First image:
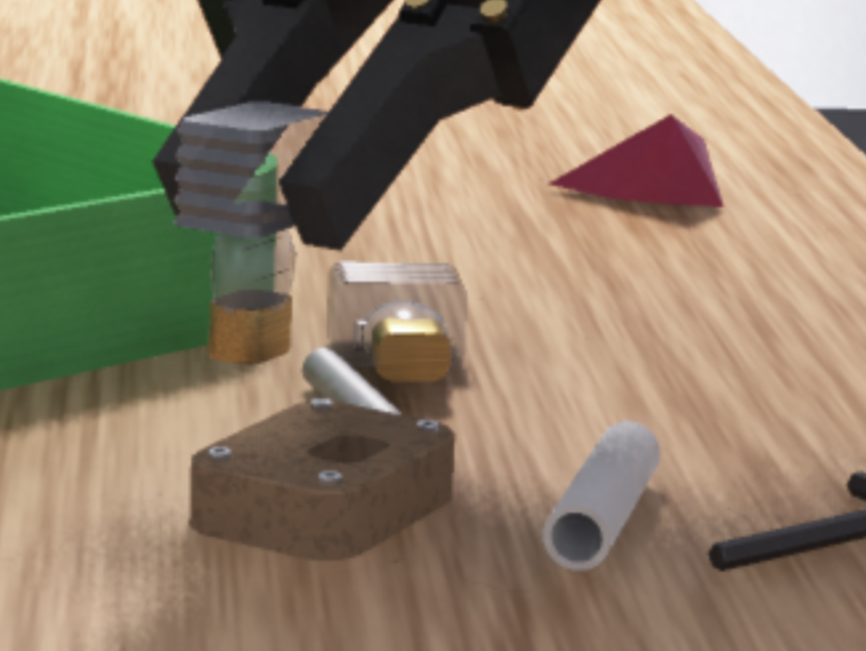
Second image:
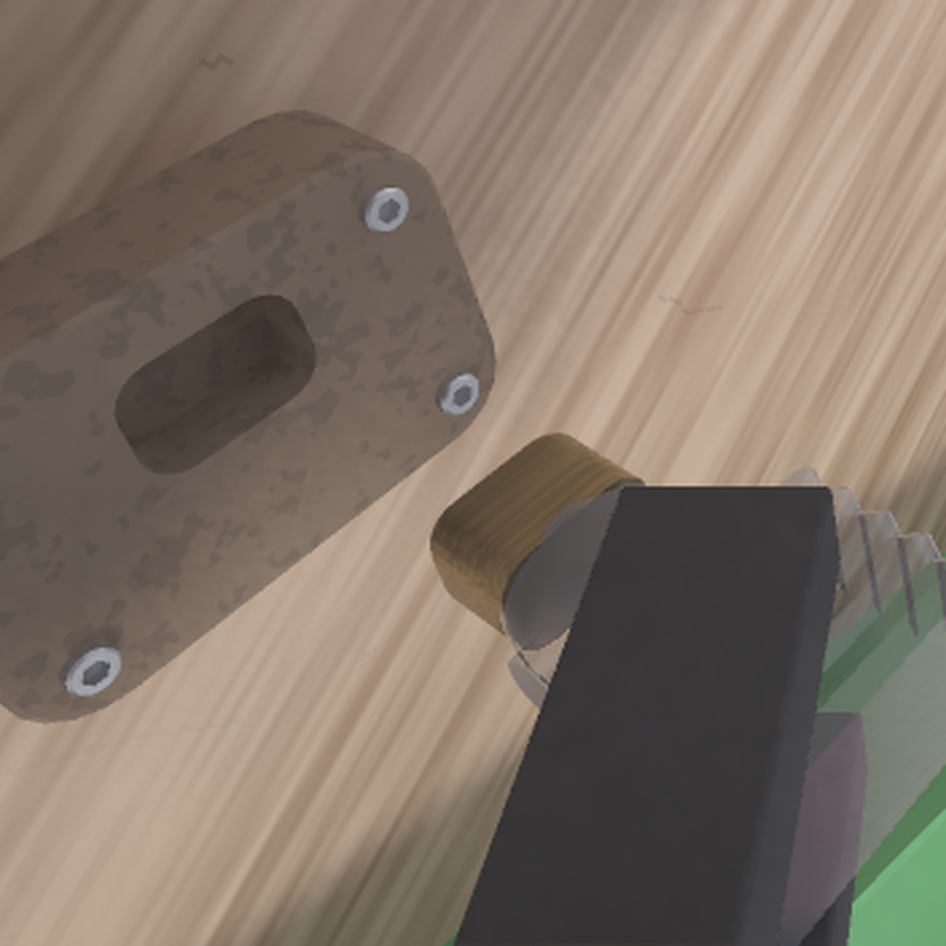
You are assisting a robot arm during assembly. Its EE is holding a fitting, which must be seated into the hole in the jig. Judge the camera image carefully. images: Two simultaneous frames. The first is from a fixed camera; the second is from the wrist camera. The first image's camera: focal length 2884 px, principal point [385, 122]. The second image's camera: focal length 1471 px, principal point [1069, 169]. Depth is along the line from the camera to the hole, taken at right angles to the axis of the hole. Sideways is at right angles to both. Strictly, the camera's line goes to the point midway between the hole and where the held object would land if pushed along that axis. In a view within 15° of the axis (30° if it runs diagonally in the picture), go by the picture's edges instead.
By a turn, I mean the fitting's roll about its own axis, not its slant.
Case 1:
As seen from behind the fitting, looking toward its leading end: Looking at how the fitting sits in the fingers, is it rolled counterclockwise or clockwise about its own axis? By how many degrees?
3 degrees counterclockwise
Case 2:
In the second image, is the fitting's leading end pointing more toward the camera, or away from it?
Away
